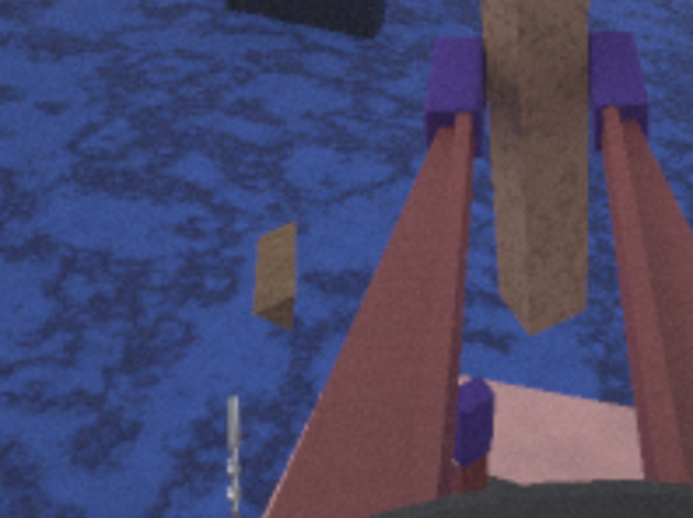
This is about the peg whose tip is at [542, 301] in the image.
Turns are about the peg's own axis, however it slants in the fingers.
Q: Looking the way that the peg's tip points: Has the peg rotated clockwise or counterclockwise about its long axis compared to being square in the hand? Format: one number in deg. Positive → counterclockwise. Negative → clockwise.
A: 28
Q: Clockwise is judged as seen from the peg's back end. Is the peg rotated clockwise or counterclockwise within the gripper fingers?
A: counterclockwise
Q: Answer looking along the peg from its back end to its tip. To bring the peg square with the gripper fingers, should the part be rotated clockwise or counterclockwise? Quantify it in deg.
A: clockwise, 28 degrees
